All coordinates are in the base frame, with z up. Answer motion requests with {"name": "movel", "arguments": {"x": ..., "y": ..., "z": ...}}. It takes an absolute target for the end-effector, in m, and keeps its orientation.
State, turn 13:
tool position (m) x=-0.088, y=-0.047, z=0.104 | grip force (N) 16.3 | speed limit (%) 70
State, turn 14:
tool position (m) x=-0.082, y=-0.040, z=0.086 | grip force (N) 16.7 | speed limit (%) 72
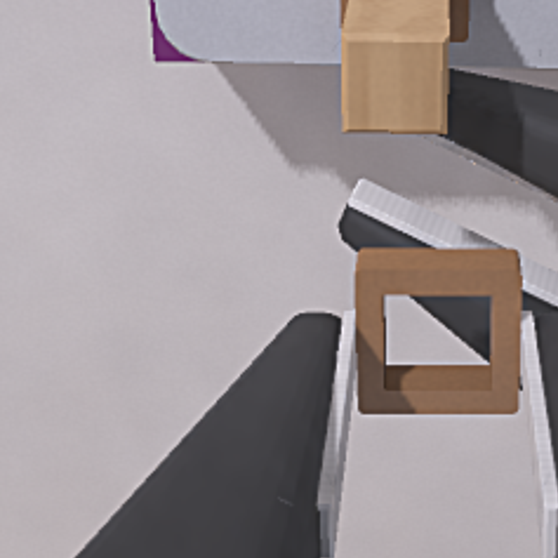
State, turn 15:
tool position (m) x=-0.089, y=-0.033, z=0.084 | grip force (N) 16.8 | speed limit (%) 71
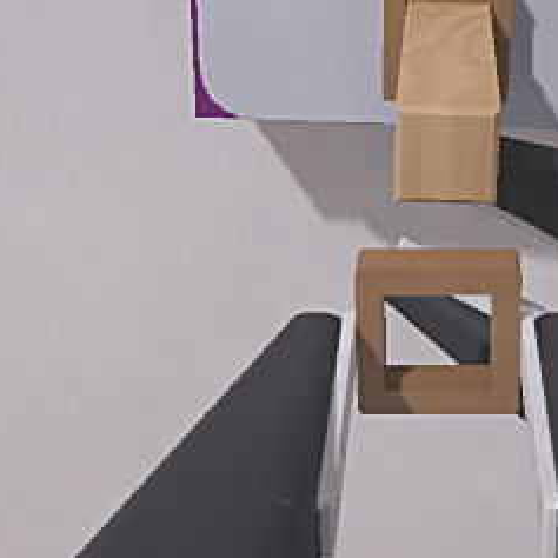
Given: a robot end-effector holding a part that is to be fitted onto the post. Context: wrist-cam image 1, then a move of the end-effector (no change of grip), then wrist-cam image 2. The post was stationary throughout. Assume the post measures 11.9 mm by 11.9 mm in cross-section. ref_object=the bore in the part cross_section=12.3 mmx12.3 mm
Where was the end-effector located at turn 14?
x=-0.082, y=-0.040, z=0.086

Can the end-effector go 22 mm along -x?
{"name": "movel", "arguments": {"x": -0.111, "y": -0.033, "z": 0.084}}
